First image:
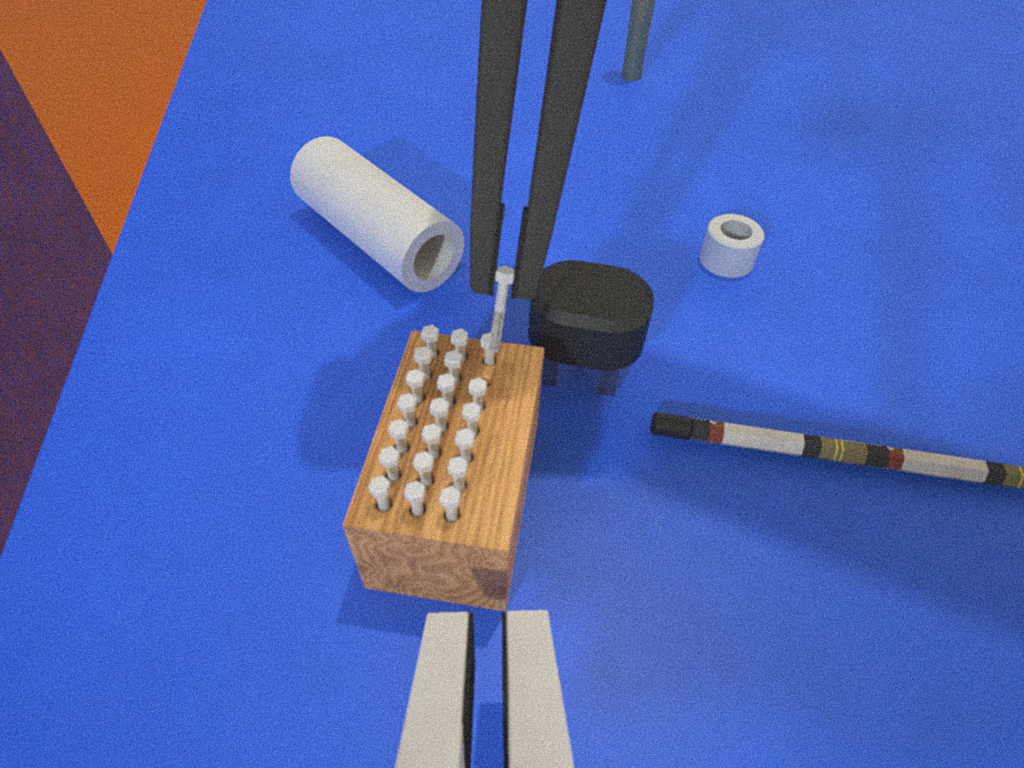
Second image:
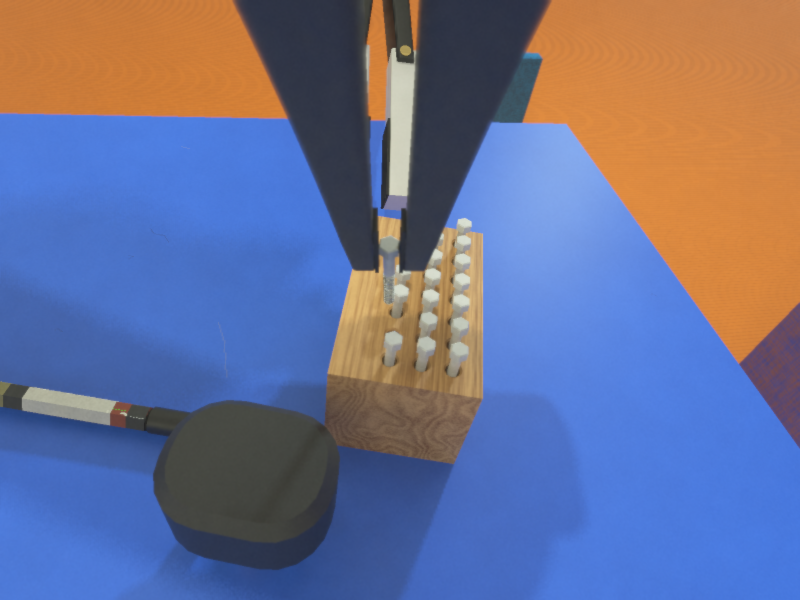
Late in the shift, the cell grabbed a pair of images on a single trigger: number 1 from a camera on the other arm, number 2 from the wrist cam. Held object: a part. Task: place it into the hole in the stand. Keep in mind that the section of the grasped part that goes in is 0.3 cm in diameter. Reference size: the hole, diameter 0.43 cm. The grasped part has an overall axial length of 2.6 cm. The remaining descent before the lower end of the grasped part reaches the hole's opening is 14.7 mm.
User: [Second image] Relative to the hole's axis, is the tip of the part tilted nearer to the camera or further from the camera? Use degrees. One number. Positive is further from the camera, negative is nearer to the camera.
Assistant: +13
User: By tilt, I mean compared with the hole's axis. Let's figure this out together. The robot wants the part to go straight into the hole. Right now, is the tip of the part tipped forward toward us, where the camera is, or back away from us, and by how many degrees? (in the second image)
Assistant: Back away from us, 13 degrees.
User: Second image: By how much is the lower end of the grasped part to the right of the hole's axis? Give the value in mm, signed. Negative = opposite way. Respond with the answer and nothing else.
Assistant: -3.0
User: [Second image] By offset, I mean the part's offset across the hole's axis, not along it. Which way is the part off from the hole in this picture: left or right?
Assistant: left
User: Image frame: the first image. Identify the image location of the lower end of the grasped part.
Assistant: (493, 349)
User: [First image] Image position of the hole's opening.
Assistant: (483, 381)
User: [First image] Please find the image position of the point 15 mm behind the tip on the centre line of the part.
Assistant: (500, 304)
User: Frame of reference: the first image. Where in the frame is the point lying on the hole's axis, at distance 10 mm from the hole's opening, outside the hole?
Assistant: (483, 359)
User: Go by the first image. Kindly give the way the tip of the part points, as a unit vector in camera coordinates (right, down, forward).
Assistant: [-0.14, 0.78, 0.62]
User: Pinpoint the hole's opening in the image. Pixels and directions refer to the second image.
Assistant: (393, 334)
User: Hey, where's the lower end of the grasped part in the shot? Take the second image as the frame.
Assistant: (388, 300)
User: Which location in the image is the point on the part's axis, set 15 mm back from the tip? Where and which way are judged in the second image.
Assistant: (389, 269)
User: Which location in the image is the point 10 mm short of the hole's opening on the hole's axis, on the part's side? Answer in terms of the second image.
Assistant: (397, 312)
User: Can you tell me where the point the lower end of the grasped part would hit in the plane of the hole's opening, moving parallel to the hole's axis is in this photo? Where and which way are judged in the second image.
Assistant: (383, 333)
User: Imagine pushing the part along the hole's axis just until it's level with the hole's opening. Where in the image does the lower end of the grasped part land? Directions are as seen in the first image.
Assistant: (493, 382)
